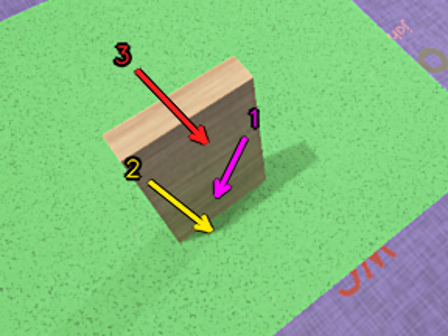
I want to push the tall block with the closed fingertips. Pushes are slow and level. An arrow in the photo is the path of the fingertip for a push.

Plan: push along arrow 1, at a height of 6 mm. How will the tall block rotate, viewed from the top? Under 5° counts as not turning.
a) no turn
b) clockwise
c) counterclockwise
b
